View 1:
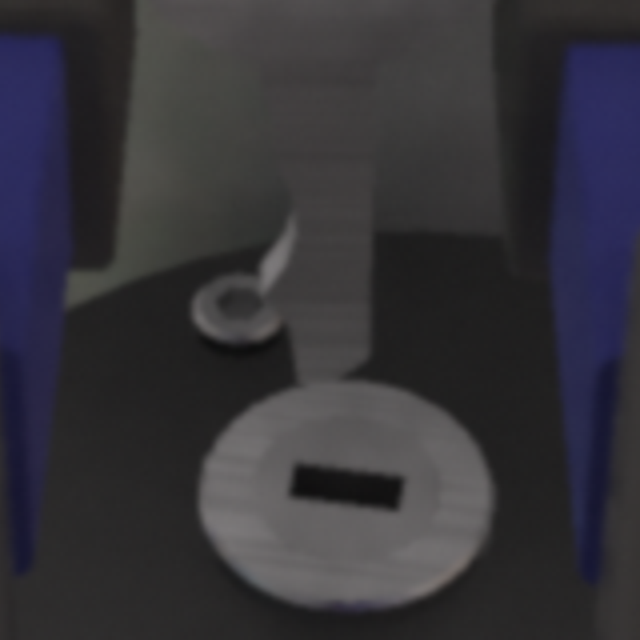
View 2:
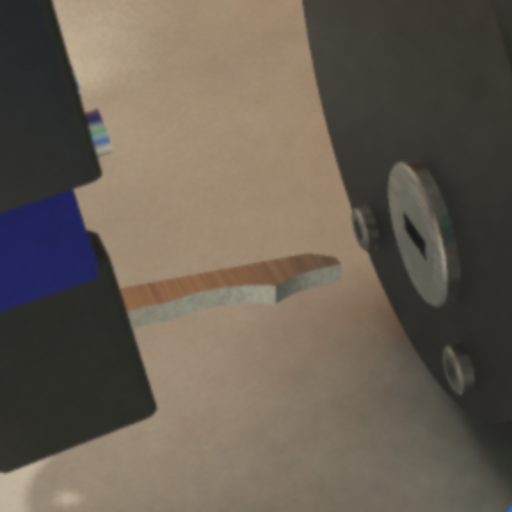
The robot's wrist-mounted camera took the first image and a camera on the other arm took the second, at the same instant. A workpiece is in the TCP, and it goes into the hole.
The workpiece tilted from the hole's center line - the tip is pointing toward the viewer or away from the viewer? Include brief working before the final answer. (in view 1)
Tip at [314, 368]
30 mm back along its center line: [315, 69]
If it were straight, that would be at [318, 30]
The difference has a component of 36.4 px toward the viewer
At about 10.94 px/mm, that's 36.4 / 10.94 = 3.3 mm
Its back end leans asin(3.3 / 30) = 6° that way, so its tip points away from the viewer
Answer: away

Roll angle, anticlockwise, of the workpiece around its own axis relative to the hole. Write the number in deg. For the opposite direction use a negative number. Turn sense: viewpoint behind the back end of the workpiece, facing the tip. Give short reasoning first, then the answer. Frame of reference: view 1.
Across its tip, its midline runs from [298, 368] to [330, 368]
Matched to the hole, that would run from [299, 366] to [330, 370]
So it's rolled about 8° anticlockwise
Answer: 8

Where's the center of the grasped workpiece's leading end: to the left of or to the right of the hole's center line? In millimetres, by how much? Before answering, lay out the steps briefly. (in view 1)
Tip at [314, 368], hole at [346, 487]
Gap along the axis ≈ 11.7 mm
Pushed straight in, it lands at [313, 483]
Its miss has a component of 33.1 px to the left
Scale that way ≈ 14.38 px/mm
Offset = 33.1 / 14.38 = 2.3 mm
Answer: left, 2.3 mm
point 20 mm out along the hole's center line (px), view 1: [351, 285]
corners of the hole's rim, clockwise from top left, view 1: [294, 462], [406, 476], [399, 513], [286, 498]
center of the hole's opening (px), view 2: [415, 235]
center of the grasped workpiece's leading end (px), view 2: [338, 269]
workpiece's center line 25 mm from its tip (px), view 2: [144, 306]
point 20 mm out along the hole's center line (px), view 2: [271, 277]
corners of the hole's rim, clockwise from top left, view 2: [403, 210], [425, 241], [426, 261], [405, 229]
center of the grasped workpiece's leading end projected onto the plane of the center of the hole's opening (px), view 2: [421, 244]
